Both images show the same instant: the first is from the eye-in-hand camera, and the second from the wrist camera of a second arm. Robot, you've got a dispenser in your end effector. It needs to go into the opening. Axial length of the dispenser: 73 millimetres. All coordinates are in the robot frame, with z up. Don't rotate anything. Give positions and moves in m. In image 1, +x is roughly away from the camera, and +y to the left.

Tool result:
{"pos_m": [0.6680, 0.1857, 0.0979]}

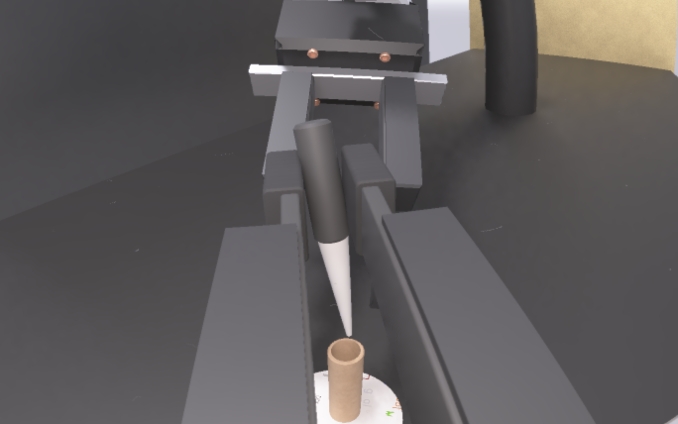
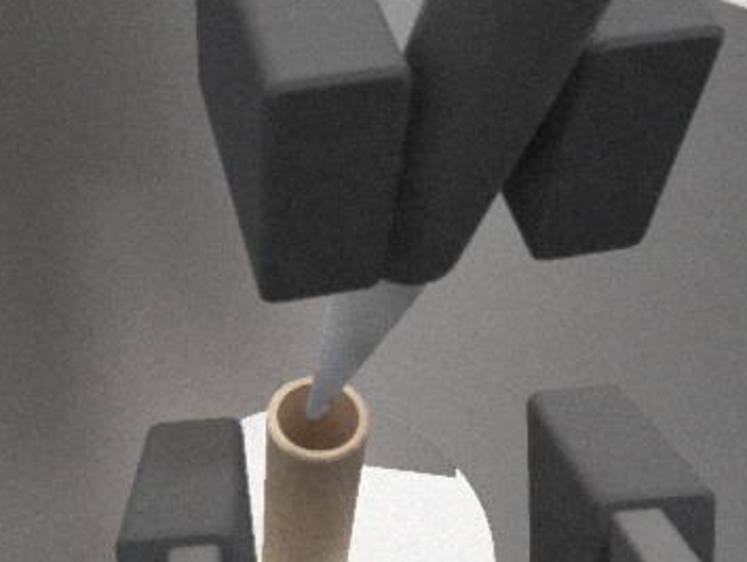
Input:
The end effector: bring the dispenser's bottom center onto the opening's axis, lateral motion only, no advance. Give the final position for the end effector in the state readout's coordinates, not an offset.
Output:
[0.6651, 0.1868, 0.0979]
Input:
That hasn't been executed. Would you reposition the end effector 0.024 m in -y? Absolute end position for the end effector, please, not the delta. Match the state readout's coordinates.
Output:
[0.6680, 0.1617, 0.0979]
